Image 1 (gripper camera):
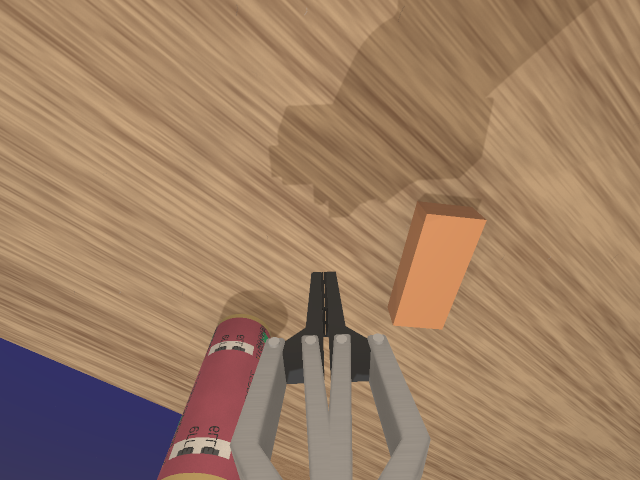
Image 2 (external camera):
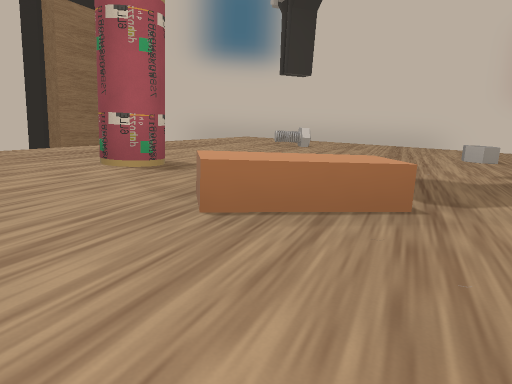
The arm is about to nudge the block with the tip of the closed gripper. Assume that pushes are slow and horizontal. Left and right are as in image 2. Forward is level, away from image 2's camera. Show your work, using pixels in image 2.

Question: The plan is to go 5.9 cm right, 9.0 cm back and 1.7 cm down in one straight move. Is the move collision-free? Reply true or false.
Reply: Path of the gripper's tip: (295, 75) to (428, 94)
Height above the table: 7.4 cm to 5.8 cm
Nothing is in the way.
Answer: true
